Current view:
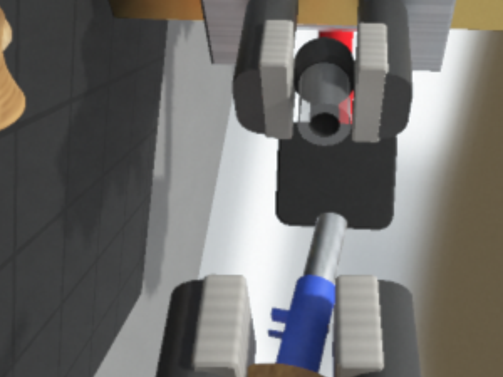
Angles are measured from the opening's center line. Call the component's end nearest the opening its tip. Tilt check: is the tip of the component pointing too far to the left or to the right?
right
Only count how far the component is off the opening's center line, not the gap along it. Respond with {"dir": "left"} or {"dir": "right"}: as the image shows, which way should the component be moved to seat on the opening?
{"dir": "left"}
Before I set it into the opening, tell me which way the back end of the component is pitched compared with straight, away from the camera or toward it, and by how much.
Away from the camera by 9°
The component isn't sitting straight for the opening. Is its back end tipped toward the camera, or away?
Away
